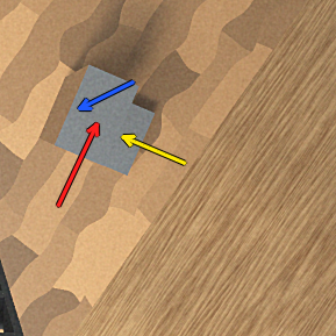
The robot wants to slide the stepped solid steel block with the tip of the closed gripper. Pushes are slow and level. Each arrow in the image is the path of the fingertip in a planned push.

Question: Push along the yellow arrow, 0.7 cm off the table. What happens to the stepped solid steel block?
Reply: It slides along with almost no turn.
